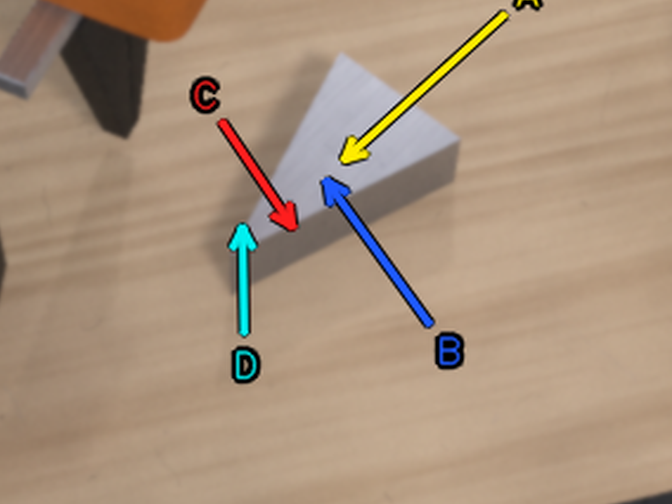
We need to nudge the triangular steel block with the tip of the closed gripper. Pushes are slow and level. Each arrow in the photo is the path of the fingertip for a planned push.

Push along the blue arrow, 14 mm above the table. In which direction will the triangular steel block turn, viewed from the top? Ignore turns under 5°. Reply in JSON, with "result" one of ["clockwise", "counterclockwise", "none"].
{"result": "clockwise"}
